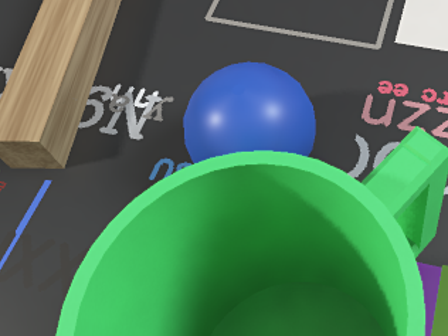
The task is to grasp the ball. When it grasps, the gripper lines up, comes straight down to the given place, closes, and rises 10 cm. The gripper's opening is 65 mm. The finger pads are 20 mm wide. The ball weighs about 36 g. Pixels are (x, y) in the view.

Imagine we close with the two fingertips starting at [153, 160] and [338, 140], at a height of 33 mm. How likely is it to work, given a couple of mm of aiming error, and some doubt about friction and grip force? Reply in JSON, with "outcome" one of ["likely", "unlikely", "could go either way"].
{"outcome": "could go either way"}
